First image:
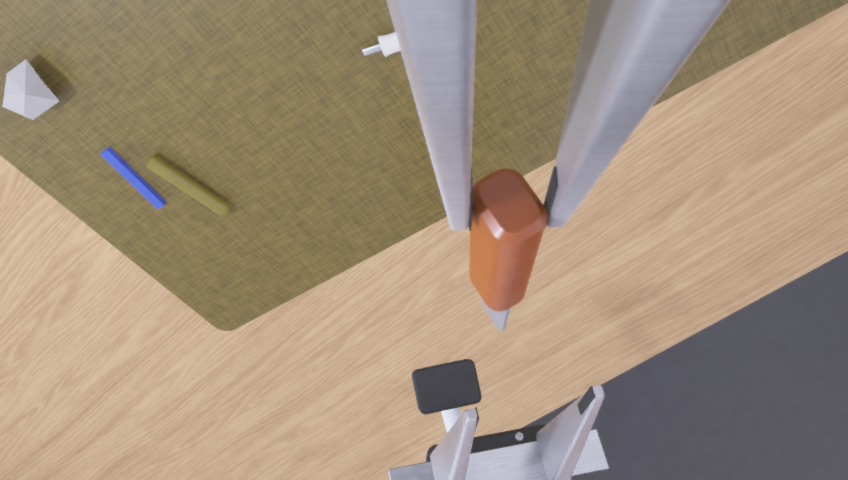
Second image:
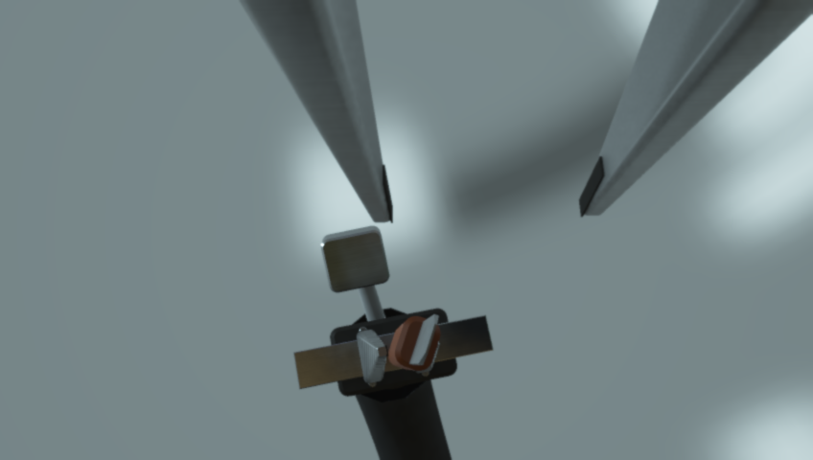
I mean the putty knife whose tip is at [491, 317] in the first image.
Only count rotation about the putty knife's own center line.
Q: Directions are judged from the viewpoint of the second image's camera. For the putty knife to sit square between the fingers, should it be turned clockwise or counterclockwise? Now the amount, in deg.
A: Counterclockwise, 30 deg
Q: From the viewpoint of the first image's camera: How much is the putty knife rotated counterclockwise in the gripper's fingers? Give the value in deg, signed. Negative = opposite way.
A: 30
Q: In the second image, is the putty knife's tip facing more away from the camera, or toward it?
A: Toward
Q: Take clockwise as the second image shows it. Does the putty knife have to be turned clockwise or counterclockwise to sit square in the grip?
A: Counterclockwise
